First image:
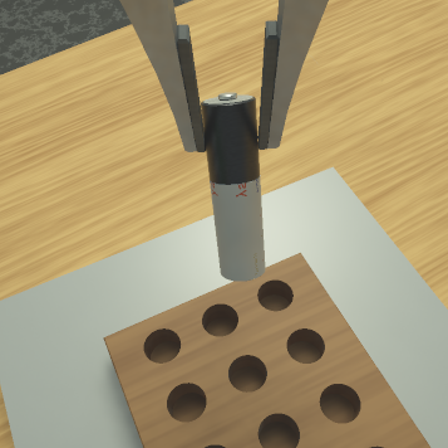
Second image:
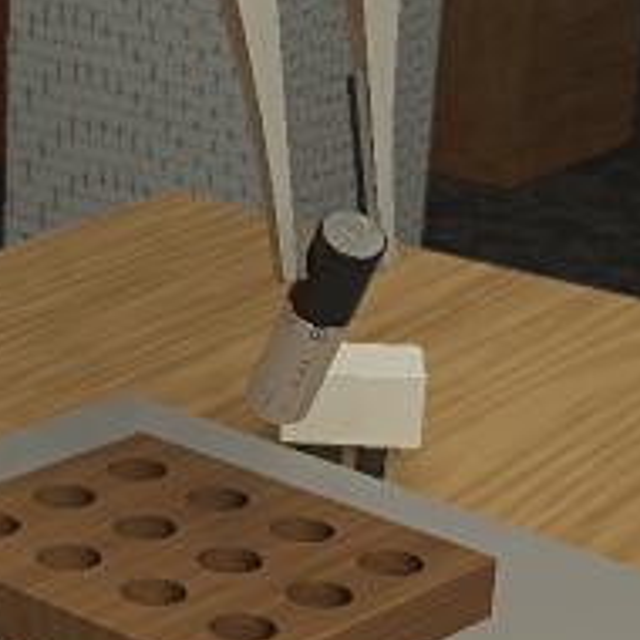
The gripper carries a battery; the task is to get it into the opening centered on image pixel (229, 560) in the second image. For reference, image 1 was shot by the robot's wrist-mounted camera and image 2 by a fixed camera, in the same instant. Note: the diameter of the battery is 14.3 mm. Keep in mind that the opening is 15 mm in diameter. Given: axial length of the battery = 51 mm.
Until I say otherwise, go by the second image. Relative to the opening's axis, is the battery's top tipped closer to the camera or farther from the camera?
Closer

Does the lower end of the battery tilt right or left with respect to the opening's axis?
Left

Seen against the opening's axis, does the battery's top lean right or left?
Right

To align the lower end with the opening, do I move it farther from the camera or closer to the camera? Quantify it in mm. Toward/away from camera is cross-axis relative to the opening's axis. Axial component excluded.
Farther, 16.2 mm

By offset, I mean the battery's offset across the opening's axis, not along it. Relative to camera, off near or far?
Near
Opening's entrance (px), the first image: (247, 373)
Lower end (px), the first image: (243, 271)
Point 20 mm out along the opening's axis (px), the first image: (246, 353)
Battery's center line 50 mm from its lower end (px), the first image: (227, 99)
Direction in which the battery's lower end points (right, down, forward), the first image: [0.09, 0.84, 0.53]
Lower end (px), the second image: (276, 400)
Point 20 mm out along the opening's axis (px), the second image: (234, 477)
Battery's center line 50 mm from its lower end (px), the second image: (353, 233)
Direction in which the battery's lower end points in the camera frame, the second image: [-0.23, 0.60, 0.77]
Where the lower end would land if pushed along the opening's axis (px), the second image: (264, 591)
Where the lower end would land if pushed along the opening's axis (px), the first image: (246, 330)

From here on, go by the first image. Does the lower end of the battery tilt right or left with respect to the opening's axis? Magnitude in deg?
Right, 2°

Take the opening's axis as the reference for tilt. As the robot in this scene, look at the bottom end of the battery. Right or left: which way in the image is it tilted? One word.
right
